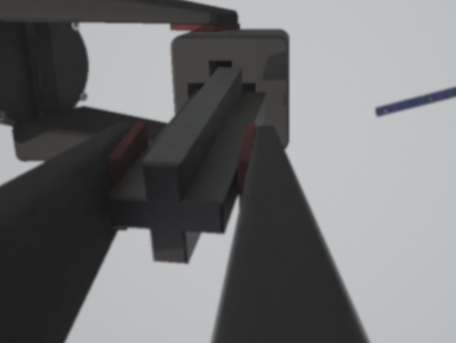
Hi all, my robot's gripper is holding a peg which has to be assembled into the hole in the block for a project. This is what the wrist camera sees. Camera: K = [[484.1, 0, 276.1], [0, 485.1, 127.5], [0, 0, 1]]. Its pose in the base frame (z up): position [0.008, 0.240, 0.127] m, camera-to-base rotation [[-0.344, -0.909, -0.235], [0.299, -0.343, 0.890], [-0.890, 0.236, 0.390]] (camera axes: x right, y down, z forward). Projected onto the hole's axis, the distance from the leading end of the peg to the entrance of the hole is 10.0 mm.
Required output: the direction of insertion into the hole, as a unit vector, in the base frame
[0.00, 0.96, 0.29]
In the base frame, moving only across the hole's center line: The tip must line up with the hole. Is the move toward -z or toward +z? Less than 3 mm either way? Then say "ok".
+z
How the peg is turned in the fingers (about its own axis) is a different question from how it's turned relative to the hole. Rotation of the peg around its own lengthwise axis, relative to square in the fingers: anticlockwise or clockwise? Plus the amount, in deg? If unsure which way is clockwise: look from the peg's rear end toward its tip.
0°
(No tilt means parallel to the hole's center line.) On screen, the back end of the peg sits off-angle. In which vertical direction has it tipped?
Down
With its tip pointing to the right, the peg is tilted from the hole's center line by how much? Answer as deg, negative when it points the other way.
4
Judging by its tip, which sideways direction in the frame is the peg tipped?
Right
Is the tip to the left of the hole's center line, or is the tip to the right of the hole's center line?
Right
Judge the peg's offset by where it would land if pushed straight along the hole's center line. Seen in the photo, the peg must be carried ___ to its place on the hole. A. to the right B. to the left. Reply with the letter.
B
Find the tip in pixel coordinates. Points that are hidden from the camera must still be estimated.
(231, 101)
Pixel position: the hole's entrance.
(221, 94)
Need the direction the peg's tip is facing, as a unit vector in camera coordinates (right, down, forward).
[0.10, -0.38, 0.92]
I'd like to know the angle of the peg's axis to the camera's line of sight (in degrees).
22
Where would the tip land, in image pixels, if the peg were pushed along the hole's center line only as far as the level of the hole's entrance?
(235, 94)
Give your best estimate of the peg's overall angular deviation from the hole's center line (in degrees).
8
